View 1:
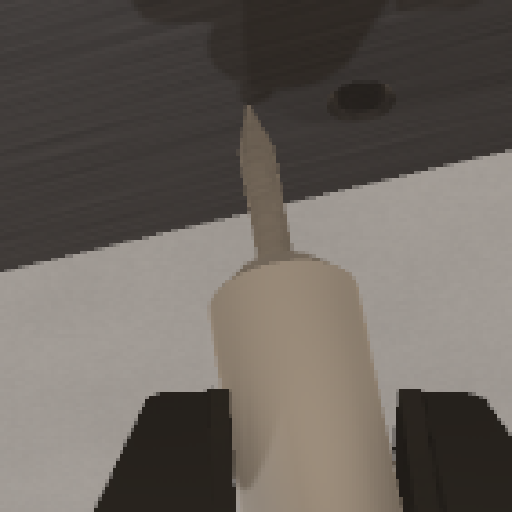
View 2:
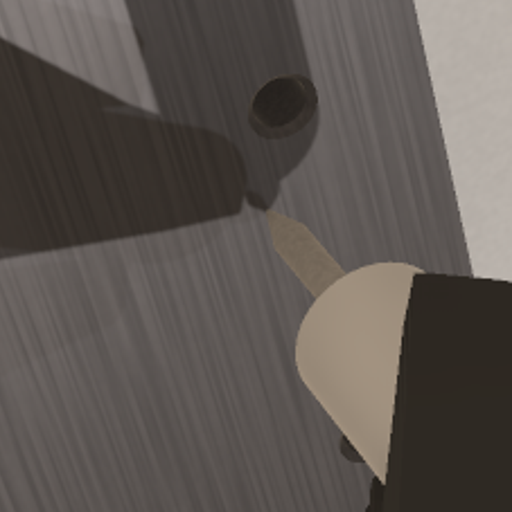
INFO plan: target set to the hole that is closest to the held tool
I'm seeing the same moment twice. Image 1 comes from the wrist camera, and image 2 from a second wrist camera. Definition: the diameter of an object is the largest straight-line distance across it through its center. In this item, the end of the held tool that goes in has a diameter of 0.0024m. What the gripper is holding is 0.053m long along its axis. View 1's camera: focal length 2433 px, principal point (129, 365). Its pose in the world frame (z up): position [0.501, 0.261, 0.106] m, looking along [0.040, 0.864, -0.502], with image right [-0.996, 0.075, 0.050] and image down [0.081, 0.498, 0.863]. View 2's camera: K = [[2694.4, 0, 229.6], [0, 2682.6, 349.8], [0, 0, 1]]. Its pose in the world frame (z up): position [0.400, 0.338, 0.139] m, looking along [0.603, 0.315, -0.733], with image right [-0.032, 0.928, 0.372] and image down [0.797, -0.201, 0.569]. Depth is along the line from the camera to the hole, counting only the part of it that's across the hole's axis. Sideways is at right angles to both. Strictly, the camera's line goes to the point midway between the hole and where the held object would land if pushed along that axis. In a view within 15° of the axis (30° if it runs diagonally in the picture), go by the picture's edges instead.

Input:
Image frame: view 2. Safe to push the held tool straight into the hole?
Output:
No. Swing the held tool's back end 3° left and 3° to the far side, pivoting on its tip. Move the held tool 4.8 mm right and 6.2 mm to the near side. Then push it straight in.

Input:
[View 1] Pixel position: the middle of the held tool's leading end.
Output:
(248, 107)

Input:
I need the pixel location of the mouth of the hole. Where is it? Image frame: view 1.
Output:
(361, 102)

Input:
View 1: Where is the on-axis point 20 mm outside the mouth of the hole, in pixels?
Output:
(391, 350)

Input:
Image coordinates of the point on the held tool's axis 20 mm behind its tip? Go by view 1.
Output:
(293, 355)

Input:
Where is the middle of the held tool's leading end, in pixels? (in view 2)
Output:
(268, 211)

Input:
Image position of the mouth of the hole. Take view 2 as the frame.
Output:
(282, 106)

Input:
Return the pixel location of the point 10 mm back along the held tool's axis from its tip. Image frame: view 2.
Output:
(331, 287)

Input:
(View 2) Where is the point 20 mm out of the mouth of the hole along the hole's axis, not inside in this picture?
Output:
(416, 279)

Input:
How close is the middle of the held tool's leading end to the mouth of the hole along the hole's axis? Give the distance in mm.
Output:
0.2 mm

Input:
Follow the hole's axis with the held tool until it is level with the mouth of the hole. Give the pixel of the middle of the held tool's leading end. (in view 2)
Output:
(267, 210)

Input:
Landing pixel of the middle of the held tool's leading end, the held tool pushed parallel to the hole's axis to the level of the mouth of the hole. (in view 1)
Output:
(248, 105)

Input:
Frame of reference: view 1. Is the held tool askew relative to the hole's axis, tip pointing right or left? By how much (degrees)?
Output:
4° left

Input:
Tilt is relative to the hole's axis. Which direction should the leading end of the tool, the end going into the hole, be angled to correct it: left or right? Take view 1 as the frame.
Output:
right
